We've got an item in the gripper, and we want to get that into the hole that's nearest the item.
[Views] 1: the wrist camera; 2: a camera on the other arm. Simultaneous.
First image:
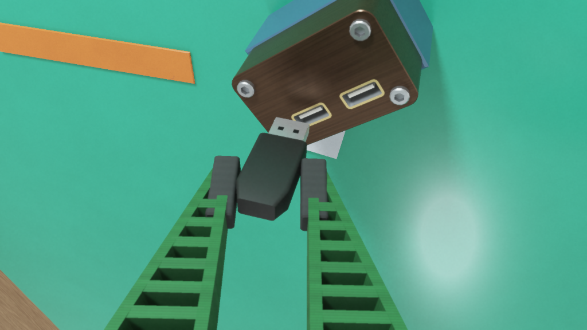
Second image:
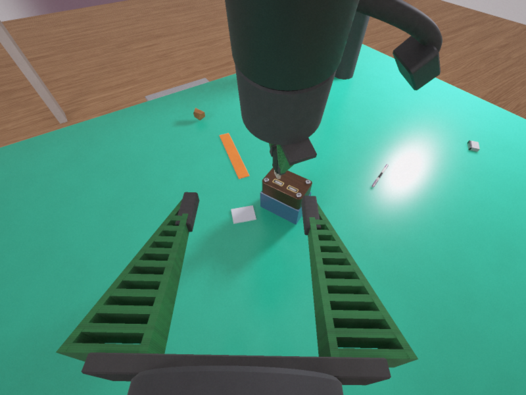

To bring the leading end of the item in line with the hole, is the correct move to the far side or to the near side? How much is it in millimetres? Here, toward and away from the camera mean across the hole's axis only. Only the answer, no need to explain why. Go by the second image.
Near side, 4.6 mm
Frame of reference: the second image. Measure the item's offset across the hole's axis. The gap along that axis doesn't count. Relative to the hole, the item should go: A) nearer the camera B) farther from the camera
A
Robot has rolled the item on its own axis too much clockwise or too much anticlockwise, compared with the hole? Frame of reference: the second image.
clockwise
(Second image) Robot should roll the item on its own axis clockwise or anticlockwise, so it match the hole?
anticlockwise
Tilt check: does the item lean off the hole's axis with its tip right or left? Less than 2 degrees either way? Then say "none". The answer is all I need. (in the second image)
none
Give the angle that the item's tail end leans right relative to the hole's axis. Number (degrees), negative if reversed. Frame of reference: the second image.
0
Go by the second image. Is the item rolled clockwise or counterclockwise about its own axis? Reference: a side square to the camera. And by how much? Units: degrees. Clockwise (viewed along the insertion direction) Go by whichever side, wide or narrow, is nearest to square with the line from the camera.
Can't tell exactly from this view: probably between 4 degrees clockwise and 30 degrees counterclockwise. A closer look or another angle would help.
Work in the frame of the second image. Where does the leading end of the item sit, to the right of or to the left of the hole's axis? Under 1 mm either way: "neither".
Left
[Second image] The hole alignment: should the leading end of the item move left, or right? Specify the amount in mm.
Right, 1.8 mm
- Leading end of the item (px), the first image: [292, 125]
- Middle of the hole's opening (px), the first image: [311, 116]
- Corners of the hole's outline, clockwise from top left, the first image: [292, 116], [321, 104], [329, 115], [301, 127]
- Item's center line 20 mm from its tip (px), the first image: [276, 162]
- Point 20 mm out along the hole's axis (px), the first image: [297, 151]
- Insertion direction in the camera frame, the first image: [0.25, -0.67, 0.70]
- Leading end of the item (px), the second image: [277, 175]
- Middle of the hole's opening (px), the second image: [278, 182]
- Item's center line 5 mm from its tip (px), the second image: [277, 173]
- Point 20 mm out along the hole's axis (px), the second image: [279, 171]
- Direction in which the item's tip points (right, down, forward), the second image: [-0.01, 0.61, 0.79]
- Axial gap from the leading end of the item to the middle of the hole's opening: 7.3 mm
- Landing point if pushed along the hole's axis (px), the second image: [277, 179]
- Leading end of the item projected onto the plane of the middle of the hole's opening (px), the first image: [297, 112]
